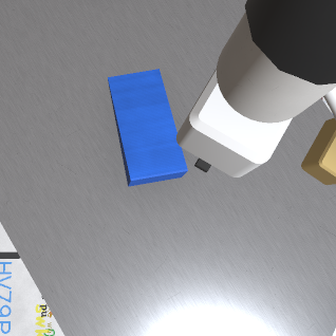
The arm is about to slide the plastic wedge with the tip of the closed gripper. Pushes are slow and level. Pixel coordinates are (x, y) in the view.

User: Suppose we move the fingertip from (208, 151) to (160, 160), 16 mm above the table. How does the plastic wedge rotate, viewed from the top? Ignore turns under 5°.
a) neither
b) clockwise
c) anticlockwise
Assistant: b
